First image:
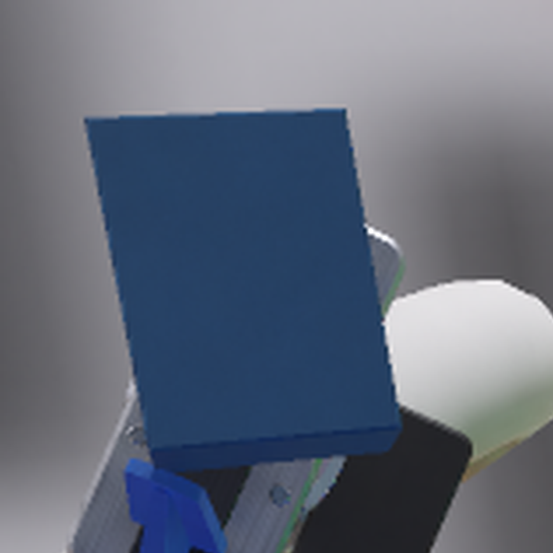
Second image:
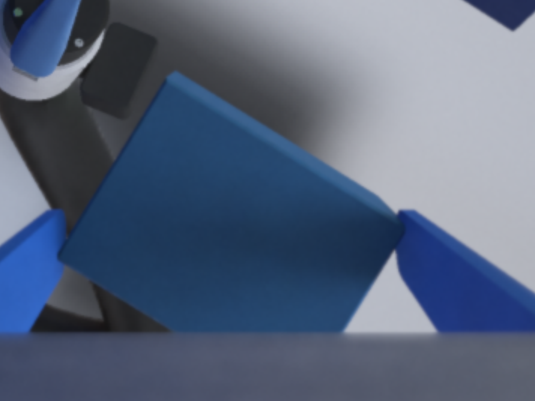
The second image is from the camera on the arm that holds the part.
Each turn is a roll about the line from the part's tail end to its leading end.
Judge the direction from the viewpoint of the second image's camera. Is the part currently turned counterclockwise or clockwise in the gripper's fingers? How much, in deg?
Clockwise, 32°
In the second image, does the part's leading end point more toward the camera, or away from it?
Away
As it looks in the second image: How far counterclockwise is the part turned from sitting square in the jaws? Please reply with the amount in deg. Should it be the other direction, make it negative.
-32
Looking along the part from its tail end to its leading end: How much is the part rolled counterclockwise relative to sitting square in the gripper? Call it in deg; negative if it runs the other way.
-32
